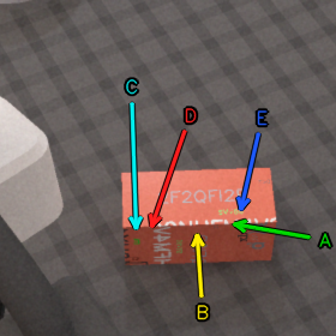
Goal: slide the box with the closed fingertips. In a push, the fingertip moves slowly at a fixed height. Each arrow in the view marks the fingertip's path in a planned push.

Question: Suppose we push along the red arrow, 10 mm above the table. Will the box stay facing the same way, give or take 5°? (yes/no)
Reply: no
